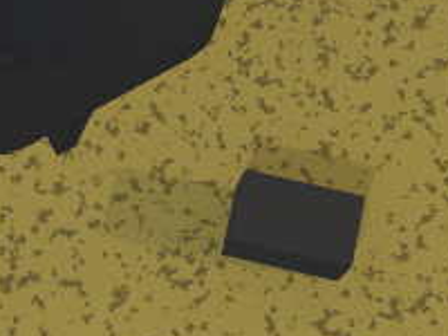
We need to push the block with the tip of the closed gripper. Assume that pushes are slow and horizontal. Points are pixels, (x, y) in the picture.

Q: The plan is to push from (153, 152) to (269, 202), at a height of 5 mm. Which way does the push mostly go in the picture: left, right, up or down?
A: right

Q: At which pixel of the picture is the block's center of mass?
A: (292, 225)

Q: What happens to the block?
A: It slides, and turns clockwise by about 15° (seen from above).
